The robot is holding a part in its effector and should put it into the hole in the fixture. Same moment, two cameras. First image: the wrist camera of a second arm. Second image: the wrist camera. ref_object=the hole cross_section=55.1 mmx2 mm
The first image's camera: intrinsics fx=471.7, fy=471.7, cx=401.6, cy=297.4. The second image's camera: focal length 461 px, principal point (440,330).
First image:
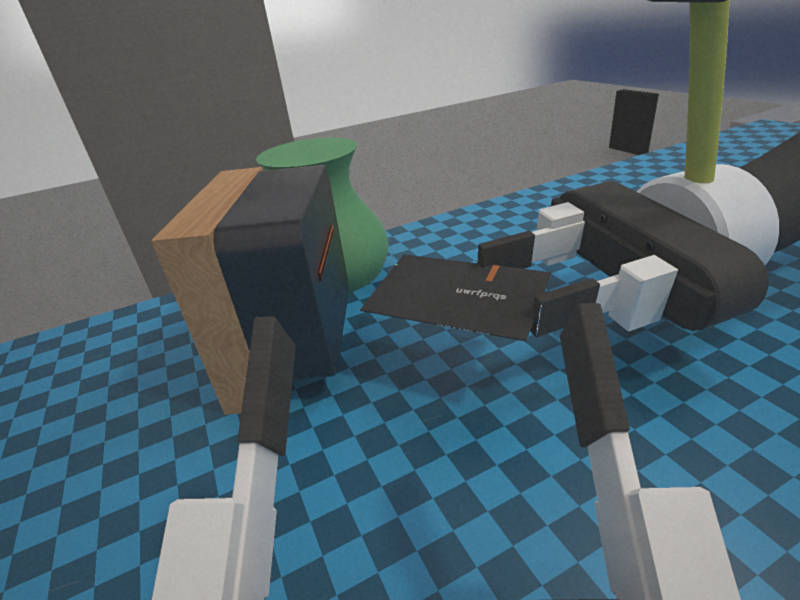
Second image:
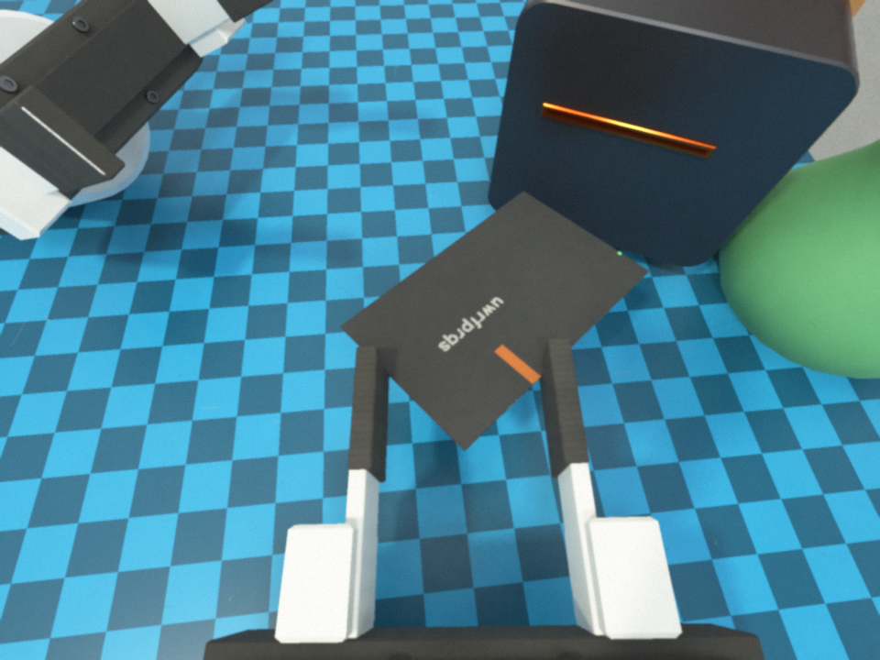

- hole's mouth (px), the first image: (328,250)
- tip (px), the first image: (383,280)
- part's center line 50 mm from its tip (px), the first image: (468,293)
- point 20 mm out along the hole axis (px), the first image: (364,246)
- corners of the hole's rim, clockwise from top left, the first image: (333,228), (333,231), (321,276), (321,273)
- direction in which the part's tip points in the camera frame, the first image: [-0.89, -0.15, 0.42]
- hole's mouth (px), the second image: (624,131)
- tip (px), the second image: (582,228)
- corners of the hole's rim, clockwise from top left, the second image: (547,109), (708,150), (704,155), (546,114)
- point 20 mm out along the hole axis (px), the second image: (614,171)
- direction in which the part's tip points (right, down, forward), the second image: [0.72, -0.59, 0.36]
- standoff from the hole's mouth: 27.5 mm
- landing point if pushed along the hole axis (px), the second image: (596,175)
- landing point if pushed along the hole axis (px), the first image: (334,285)

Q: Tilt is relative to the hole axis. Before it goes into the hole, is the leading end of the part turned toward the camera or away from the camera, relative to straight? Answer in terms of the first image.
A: away

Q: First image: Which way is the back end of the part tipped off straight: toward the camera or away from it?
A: The back end is tipped toward the camera.

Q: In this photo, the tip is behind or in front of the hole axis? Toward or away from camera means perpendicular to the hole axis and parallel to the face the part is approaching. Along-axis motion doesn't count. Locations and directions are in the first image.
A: behind

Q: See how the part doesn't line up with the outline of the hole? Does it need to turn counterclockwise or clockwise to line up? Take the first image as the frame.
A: clockwise

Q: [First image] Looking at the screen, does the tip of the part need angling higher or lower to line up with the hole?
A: Lower

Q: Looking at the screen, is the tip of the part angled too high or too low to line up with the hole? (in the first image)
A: Too high

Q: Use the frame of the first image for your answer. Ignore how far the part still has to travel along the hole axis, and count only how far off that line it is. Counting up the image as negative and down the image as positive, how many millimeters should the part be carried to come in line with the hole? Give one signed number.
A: -19.4 mm

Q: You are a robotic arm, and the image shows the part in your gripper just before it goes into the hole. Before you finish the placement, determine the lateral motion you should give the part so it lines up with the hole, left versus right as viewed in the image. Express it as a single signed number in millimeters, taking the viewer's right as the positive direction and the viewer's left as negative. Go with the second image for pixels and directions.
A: +5.4 mm

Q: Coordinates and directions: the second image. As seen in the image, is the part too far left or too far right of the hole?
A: Too far left
